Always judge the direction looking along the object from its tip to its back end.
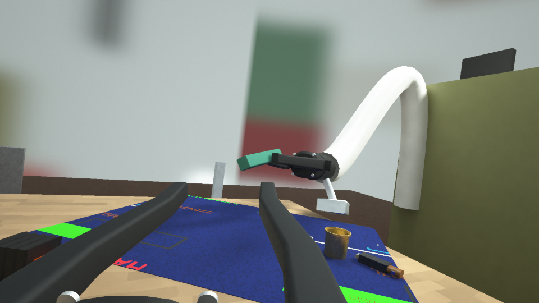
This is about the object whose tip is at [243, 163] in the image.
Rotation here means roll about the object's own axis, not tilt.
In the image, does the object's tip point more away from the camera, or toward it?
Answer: Toward
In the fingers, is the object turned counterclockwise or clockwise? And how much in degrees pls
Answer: Counterclockwise, 24°
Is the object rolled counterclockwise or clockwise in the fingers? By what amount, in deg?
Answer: Counterclockwise, 24°
